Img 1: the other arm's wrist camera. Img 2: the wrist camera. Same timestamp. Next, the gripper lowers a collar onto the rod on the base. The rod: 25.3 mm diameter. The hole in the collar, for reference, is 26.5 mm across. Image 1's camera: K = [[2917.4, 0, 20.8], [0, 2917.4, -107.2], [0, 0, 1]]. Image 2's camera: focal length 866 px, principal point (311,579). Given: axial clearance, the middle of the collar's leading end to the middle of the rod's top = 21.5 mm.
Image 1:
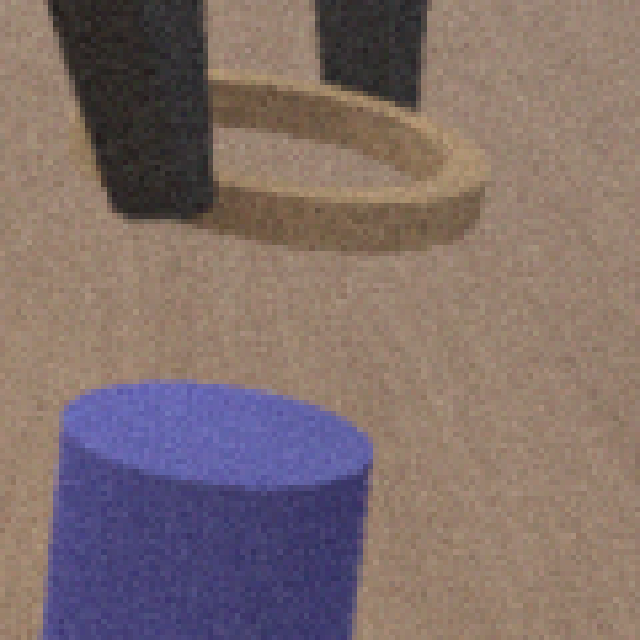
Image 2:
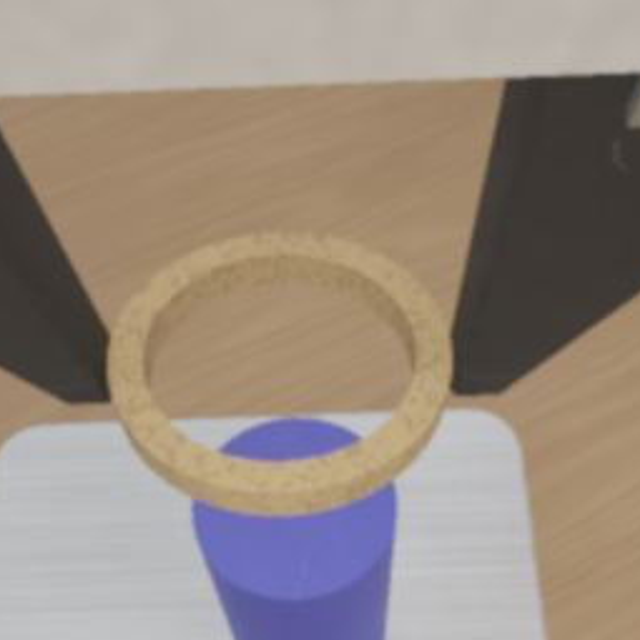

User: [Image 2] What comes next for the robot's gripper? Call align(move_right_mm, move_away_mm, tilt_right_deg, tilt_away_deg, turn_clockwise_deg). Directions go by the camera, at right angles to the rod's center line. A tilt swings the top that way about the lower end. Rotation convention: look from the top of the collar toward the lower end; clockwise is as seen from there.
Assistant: align(-0.4, -2.5, -2, -4, 0)

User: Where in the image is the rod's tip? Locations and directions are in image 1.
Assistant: (217,431)

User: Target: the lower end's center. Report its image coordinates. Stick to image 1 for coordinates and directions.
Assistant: (272,179)

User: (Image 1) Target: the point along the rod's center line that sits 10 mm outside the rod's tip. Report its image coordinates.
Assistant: (229,312)

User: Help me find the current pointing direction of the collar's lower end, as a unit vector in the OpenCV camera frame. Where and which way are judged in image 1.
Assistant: [-0.14, 0.97, 0.21]

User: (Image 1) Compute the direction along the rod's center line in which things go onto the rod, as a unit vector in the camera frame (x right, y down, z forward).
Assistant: [-0.09, 0.99, 0.14]

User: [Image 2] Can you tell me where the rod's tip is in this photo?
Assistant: (294,504)

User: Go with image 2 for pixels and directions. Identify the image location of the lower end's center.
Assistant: (281,378)

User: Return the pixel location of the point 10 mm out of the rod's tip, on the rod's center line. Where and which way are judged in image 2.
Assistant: (288,460)

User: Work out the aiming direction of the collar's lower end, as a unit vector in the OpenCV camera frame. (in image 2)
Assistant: [0.01, 0.48, 0.88]

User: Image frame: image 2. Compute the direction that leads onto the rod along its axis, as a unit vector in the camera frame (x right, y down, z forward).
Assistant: [0.05, 0.40, 0.91]

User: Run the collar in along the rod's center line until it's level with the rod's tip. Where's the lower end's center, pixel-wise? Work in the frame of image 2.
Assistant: (294,486)

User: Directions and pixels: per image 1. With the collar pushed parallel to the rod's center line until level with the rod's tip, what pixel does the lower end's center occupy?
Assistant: (244,439)

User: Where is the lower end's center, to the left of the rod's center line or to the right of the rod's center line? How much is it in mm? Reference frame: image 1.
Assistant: 2 mm right

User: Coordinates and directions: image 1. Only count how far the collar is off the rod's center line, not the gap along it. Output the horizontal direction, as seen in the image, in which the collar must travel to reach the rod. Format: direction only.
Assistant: left

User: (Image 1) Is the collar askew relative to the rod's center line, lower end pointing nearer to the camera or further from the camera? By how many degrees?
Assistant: 3.7 deg further

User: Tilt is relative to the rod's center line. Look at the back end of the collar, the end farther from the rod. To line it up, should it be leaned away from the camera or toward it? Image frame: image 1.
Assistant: Away

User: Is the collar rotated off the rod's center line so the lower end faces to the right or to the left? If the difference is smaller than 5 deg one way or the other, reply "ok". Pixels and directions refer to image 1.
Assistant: ok

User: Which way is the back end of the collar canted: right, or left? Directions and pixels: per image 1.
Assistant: It's canted right.
